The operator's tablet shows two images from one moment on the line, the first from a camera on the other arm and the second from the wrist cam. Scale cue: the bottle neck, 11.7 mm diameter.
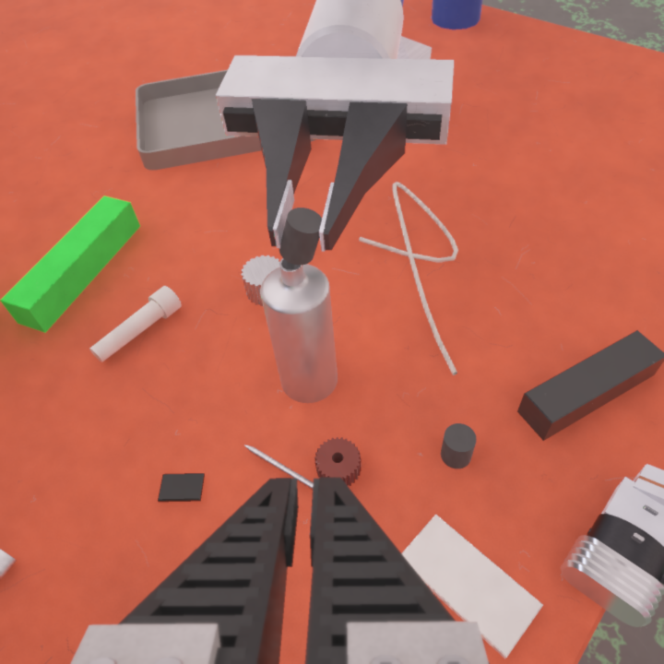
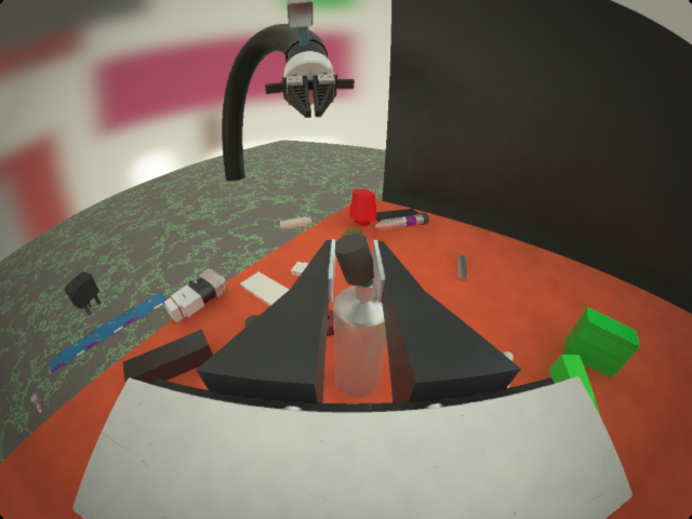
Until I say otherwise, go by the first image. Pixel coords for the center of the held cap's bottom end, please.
(296, 252)
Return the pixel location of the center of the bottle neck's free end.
(290, 263)
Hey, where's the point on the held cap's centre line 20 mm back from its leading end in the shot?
(304, 222)
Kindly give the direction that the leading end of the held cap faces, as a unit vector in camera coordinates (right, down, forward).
[-0.25, 0.60, 0.76]
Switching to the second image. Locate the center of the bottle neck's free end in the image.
(365, 281)
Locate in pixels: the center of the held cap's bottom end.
(360, 274)
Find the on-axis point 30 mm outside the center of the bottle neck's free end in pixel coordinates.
(368, 234)
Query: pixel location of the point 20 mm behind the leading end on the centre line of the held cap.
(350, 245)
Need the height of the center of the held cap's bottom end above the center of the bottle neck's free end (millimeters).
5.8 mm
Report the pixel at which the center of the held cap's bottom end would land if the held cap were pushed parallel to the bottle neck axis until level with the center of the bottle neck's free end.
(359, 283)
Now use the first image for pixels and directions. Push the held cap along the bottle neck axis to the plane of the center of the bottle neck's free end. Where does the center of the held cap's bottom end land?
(297, 261)
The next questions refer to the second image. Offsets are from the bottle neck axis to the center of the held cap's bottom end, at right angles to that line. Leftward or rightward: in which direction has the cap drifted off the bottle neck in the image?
Leftward
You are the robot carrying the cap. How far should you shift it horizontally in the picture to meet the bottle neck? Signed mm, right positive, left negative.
+3.0 mm
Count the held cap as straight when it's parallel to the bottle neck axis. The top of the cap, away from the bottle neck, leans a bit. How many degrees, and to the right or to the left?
17° to the left
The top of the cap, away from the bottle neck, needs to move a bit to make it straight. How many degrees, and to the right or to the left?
17° to the right
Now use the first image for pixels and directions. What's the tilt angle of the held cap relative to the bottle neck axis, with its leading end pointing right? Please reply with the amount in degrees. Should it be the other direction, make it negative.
-17
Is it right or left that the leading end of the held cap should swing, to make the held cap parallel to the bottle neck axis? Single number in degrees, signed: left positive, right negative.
-17
